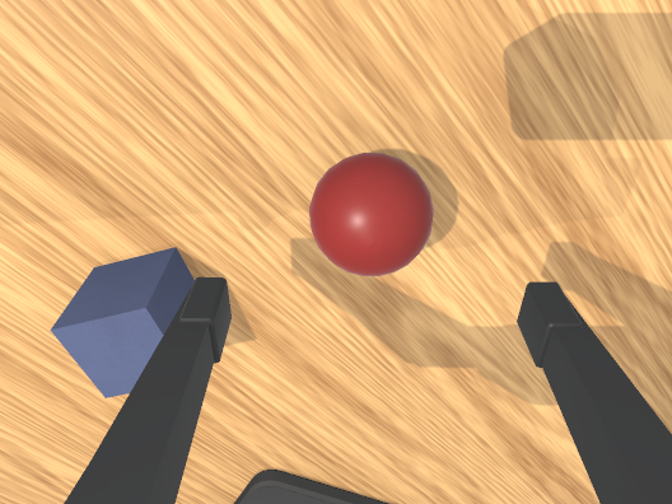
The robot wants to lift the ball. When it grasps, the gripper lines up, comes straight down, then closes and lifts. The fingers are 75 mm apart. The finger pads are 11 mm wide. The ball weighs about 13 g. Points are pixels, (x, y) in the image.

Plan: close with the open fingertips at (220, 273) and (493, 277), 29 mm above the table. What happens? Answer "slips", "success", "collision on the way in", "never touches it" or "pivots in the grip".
slips
